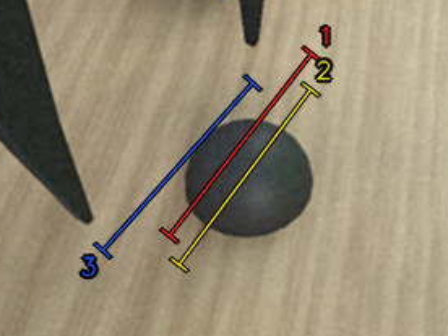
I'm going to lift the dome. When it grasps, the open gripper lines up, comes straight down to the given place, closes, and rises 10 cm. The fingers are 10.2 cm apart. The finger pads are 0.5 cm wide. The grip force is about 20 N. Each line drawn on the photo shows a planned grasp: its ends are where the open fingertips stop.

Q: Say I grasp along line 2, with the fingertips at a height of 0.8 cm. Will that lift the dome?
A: Yes.
